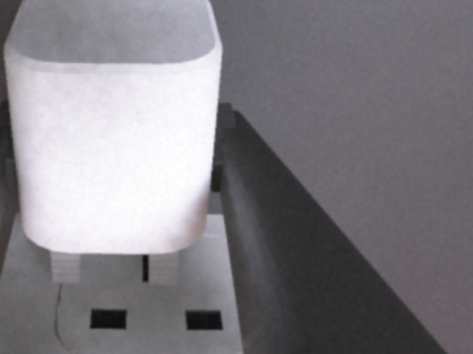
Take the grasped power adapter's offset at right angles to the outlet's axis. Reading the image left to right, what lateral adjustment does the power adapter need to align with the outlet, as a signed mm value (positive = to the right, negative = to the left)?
+9.7 mm
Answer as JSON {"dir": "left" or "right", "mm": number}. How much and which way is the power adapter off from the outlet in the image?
{"dir": "left", "mm": 9.7}
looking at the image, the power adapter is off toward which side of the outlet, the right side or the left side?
the left side
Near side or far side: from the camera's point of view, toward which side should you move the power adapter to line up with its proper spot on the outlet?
Near side
